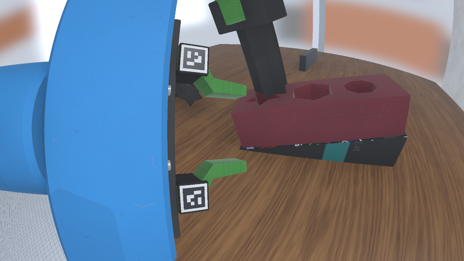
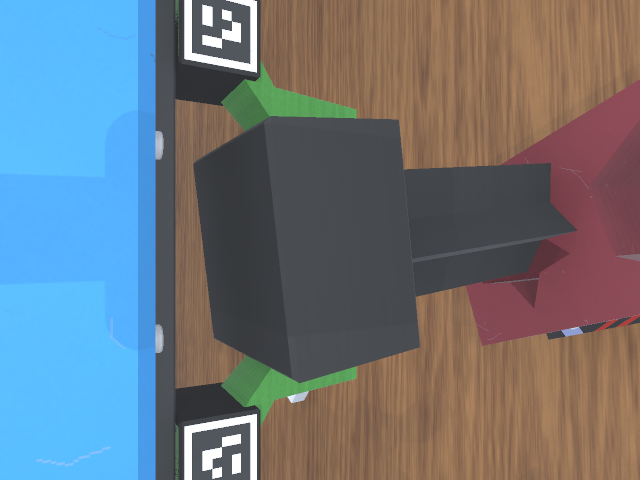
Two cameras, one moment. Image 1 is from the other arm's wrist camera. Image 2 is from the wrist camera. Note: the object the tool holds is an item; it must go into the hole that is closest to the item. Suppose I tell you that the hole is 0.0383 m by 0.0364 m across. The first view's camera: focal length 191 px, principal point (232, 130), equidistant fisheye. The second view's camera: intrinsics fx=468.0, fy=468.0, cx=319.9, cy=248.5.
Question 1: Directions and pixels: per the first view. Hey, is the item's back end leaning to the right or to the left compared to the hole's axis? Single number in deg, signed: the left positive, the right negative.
1
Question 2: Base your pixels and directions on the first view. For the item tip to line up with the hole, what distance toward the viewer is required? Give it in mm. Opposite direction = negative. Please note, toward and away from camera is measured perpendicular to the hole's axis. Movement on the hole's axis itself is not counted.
8.9
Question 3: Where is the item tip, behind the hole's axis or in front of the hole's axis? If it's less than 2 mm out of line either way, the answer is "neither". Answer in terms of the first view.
Behind
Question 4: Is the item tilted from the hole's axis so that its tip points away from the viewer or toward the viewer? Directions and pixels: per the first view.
Away
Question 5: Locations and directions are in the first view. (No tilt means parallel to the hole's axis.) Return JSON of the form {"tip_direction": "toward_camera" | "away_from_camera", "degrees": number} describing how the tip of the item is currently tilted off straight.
{"tip_direction": "away_from_camera", "degrees": 5}
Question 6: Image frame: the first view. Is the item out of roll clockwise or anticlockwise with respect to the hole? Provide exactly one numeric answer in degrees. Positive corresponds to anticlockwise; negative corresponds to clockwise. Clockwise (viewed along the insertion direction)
-19
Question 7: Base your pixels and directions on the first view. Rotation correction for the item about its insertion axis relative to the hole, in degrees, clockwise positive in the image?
-19
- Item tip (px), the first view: (272, 90)
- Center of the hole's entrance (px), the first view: (263, 97)
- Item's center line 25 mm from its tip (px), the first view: (267, 69)
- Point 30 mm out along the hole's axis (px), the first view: (256, 70)
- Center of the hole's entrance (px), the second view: (516, 253)
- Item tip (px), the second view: (524, 214)
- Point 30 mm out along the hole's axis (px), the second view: (454, 257)
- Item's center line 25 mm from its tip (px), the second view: (474, 221)
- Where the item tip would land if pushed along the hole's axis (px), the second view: (528, 214)
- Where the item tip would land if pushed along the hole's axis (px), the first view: (272, 92)
